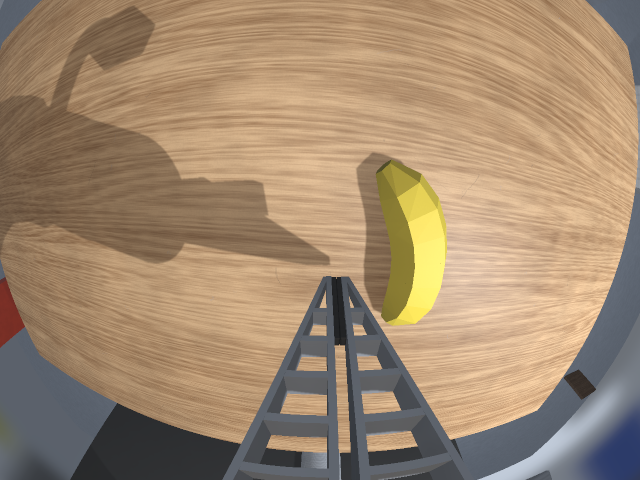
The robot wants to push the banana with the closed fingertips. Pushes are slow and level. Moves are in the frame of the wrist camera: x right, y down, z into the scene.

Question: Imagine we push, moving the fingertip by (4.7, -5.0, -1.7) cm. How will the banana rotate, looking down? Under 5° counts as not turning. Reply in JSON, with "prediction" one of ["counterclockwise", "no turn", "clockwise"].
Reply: {"prediction": "clockwise"}

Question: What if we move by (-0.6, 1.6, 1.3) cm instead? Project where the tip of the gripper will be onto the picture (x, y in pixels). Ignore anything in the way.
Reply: (323, 305)

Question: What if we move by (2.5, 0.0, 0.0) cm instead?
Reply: (384, 279)
